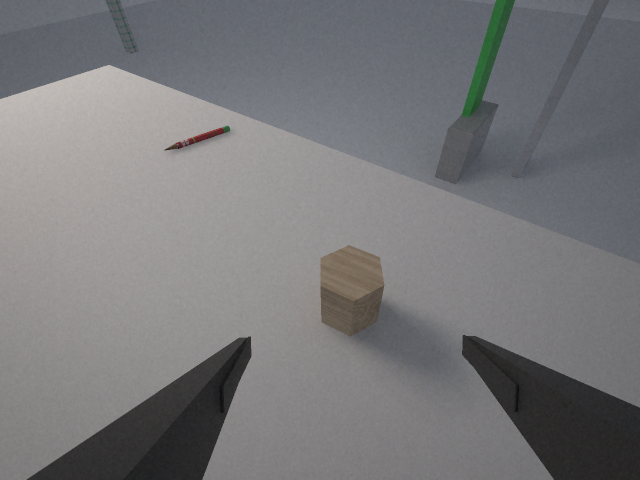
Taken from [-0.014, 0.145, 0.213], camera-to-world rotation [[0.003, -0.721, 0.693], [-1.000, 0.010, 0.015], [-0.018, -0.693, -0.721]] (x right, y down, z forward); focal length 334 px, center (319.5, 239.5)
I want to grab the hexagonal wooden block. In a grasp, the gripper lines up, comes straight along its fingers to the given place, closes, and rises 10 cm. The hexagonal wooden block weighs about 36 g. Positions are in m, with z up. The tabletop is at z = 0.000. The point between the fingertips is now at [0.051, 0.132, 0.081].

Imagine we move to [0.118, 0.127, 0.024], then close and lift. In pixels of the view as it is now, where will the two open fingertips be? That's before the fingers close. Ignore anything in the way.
[286, 292] and [416, 291]

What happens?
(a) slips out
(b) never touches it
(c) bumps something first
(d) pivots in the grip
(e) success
e
